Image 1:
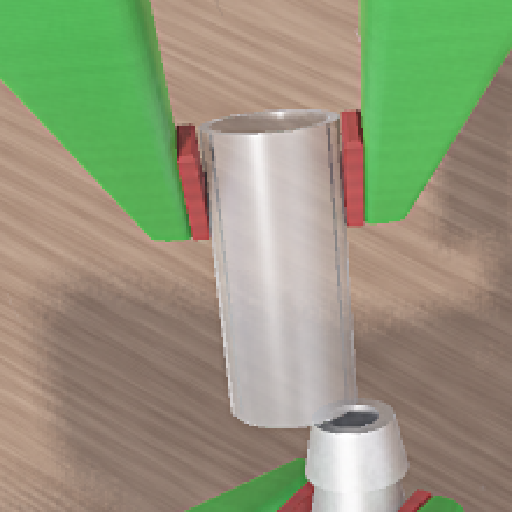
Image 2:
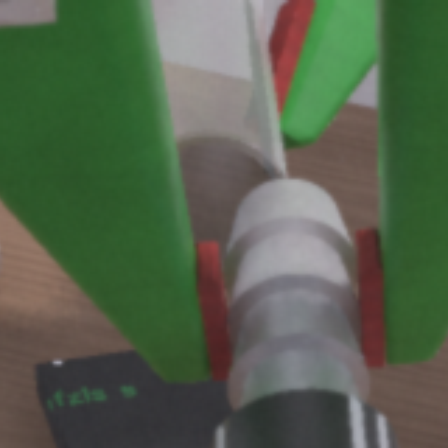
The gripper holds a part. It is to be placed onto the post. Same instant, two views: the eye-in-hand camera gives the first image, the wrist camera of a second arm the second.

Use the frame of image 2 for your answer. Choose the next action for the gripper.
Tilt the part's back end 2 degrees right and 3 degrees towards the camera, pivoting on its leading end. Move the part 7.4 mm right and 1.7 mm away from the camera. Then push it straight on.
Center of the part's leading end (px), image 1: (294, 405)
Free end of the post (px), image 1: (353, 415)
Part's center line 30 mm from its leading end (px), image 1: (271, 149)
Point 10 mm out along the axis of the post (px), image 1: (347, 337)
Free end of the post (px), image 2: (287, 223)
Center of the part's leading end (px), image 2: (209, 207)
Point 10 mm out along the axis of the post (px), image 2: (282, 155)
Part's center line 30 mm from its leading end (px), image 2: (192, 31)
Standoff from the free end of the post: 0.6 mm
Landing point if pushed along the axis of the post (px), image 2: (209, 211)
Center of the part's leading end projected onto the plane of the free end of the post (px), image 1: (294, 410)
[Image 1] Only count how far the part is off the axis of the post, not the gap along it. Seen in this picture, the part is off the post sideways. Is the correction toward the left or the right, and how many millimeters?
Toward the right, 7.0 mm
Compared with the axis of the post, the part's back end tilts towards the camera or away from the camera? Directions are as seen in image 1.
Away
